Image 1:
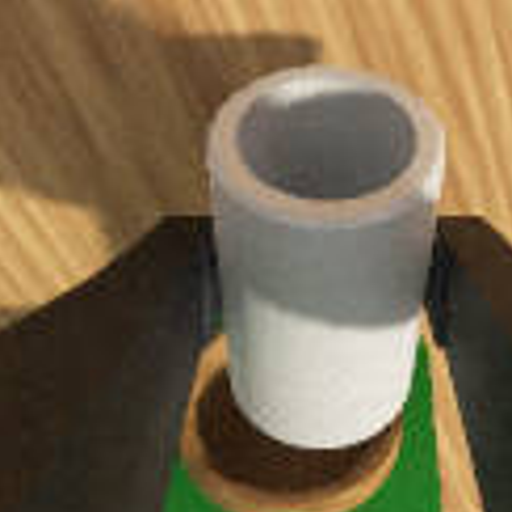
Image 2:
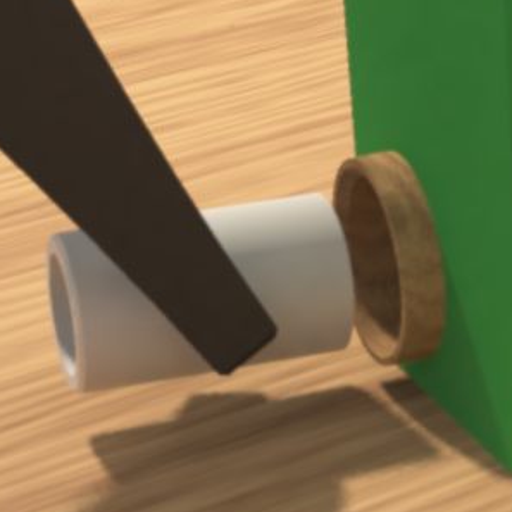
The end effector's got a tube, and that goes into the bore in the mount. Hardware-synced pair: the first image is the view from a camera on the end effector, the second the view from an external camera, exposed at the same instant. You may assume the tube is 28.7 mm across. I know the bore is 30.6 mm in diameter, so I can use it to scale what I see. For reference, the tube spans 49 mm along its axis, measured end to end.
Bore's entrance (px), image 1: [287, 401]
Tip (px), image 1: [320, 369]
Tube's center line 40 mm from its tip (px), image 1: [325, 189]
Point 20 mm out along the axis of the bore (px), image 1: [284, 325]
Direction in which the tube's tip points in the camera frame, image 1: [-0.02, 0.72, 0.69]
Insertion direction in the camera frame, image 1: [-0.01, 0.74, 0.68]
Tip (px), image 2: [328, 271]
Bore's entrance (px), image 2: [366, 262]
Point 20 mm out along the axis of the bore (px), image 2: [259, 281]
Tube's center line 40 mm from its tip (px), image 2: [112, 306]
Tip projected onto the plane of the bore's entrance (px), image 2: [357, 266]
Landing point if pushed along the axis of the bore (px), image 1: [320, 388]
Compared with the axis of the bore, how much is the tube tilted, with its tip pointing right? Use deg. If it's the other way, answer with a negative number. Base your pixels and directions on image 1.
-1
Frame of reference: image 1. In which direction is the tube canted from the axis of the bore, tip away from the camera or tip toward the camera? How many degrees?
Away, 1°
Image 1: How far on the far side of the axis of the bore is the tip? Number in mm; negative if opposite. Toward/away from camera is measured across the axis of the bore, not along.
2
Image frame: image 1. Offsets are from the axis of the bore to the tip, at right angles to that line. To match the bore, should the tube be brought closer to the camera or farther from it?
Closer
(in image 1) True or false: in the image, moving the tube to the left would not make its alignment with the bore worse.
True
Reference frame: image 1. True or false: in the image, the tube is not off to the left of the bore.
True
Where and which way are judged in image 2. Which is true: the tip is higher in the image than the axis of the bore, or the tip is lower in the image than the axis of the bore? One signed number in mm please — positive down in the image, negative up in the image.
0
